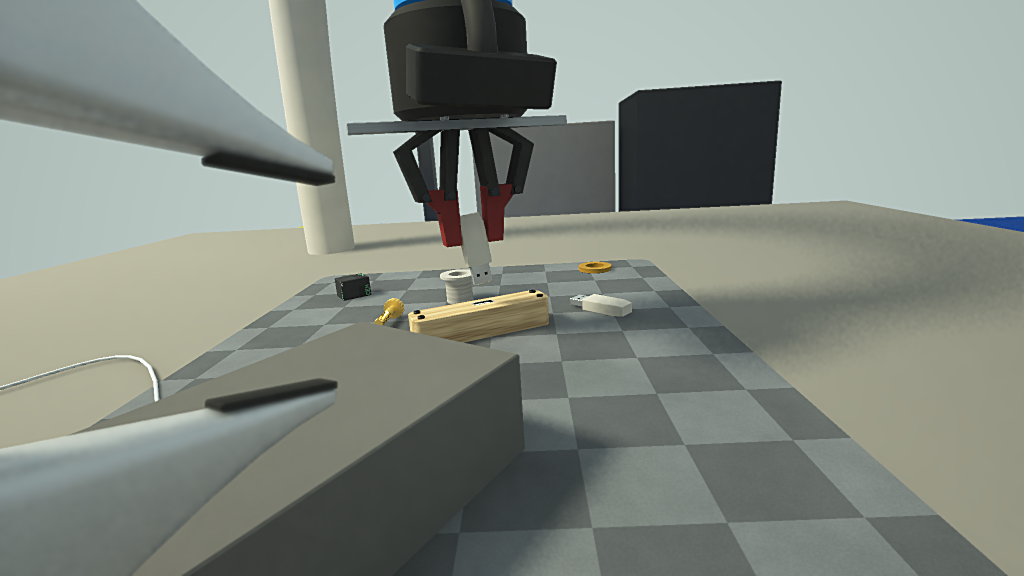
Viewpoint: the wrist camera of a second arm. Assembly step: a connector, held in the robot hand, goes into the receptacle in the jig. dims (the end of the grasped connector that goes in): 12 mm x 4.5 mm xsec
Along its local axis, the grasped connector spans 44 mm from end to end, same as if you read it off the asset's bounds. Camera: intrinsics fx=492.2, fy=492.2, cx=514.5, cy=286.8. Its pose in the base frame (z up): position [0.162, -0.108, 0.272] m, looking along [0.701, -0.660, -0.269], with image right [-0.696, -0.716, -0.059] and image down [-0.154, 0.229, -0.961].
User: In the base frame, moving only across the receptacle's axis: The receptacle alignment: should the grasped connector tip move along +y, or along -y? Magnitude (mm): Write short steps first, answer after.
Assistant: Move right ≈ -1.0 mm, along [-0.63, -0.77, 0.00]
Move to the far side ≈ 3.2 mm, along [0.77, -0.63, 0.00]
y: -1.0 × -0.77 + 3.2 × -0.63 = -1.2 mm
So: -y, 1.2 mm
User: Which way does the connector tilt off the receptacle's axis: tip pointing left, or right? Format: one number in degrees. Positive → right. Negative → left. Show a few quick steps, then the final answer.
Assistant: Tip at (483, 282)
30 mm back along its center line: (472, 236)
If it were straight, that would be at (479, 236)
The difference has a component of 6.6 px left
At about 1.6 px/mm, that's 6.6 / 1.6 = 4.1 mm
Its tail end leans asin(4.1 / 30) = 8° that way, so its tip points right
So: +8
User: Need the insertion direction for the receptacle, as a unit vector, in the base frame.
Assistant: [0.00, 0.00, -1.00]
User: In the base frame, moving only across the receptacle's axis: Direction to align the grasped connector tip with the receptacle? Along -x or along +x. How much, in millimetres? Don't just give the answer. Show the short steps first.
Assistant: Move right ≈ -1.0 mm, along [-0.63, -0.77, 0.00]
Move to the far side ≈ 3.2 mm, along [0.77, -0.63, 0.00]
x: -1.0 × -0.63 + 3.2 × 0.77 = 3.1 mm
So: +x, 3.1 mm
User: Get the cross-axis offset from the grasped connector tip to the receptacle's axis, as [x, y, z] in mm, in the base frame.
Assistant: [3.1, -1.3, 0.0]
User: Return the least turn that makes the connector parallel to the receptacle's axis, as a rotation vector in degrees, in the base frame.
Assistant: [4, -7, 0]
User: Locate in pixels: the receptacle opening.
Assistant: (483, 302)
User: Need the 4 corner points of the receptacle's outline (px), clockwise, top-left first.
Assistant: (472, 303), (490, 299), (493, 301), (475, 305)
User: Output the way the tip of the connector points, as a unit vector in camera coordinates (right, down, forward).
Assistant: [0.20, 0.95, 0.23]
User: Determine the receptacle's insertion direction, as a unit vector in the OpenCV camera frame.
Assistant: [0.06, 0.96, 0.27]
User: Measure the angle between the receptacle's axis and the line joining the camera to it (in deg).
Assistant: 73°
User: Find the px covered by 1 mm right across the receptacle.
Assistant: 1.5
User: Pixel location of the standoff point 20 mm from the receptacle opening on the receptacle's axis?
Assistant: (480, 272)
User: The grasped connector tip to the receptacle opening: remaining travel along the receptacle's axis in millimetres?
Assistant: 14.4 mm
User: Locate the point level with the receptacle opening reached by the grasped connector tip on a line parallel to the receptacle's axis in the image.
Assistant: (484, 303)
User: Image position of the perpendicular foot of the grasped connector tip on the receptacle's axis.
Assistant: (481, 281)
